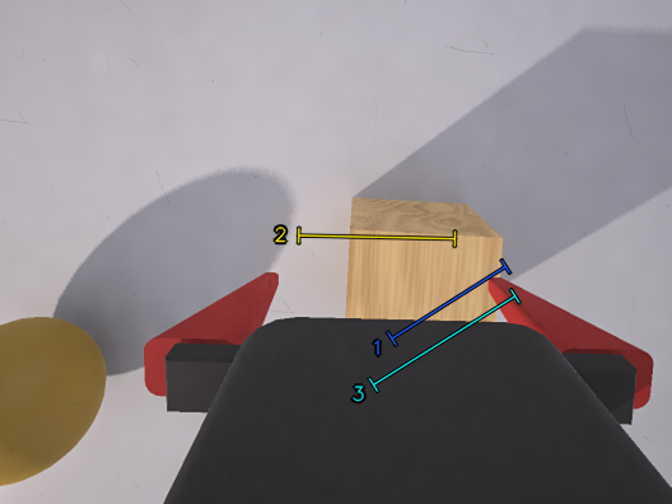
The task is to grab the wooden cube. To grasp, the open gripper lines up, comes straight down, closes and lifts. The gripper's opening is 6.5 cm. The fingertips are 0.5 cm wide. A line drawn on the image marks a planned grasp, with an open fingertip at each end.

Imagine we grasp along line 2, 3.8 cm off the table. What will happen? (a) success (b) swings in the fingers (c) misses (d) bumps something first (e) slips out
d
